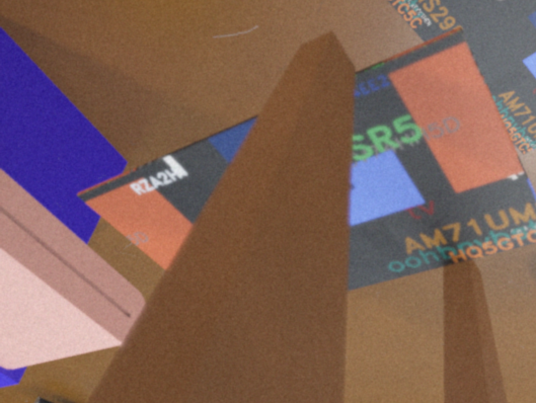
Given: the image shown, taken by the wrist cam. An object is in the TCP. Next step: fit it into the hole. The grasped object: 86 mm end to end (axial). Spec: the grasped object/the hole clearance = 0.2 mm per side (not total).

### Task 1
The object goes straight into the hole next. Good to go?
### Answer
No. Twist the object 2 deg clockwise, as seen from its tail end. Move the object 8.5 mm toward the top of the picture. Then push it straight in.
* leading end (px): (160, 264)
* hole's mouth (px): (62, 259)
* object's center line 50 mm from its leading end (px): (340, 205)
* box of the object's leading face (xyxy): [81, 197, 224, 319]
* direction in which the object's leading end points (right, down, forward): [-0.86, 0.27, 0.44]
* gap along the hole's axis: 30.1 mm
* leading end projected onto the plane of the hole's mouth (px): (73, 290)
